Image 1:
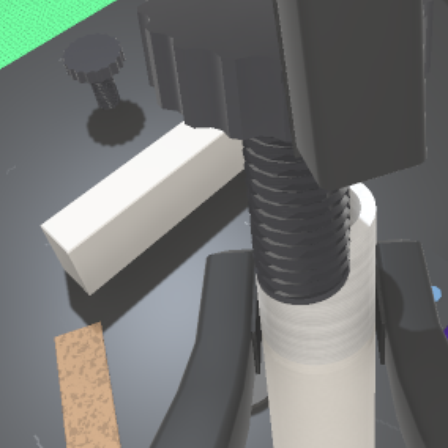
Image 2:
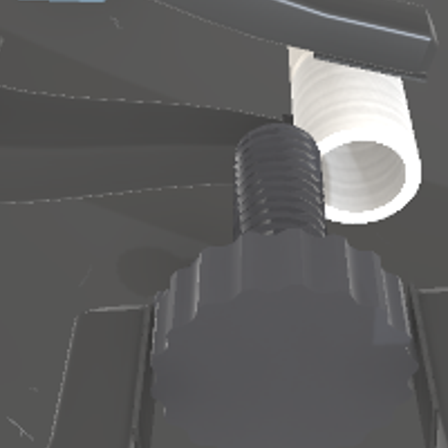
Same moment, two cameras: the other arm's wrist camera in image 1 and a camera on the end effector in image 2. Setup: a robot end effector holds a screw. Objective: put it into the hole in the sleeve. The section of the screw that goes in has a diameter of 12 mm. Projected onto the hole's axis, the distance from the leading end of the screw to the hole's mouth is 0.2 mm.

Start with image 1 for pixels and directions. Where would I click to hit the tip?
[303, 271]
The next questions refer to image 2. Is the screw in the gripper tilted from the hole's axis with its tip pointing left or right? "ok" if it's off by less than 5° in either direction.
ok
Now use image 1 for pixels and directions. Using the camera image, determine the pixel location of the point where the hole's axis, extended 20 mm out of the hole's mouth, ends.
[306, 83]
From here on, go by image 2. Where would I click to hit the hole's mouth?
[359, 177]
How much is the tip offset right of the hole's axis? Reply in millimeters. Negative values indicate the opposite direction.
-11.1
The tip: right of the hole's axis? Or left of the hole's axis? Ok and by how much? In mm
left, 11.1 mm
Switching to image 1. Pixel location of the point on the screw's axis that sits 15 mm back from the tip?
[297, 174]
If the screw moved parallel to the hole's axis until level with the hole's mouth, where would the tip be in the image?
[303, 272]
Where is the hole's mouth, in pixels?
[312, 207]
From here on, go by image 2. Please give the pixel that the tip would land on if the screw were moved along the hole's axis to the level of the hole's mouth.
[277, 153]
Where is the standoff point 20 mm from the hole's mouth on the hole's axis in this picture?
[375, 283]
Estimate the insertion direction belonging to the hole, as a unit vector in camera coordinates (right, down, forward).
[-0.08, -0.53, 0.84]
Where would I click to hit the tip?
[277, 154]
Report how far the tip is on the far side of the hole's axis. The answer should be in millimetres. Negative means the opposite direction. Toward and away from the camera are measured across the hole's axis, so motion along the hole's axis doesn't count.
-5.8
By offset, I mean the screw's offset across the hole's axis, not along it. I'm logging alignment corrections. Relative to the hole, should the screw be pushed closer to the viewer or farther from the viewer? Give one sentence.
It should be pushed farther from the viewer.
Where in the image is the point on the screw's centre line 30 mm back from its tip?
[283, 325]
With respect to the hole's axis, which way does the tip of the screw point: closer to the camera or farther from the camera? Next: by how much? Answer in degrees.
0°
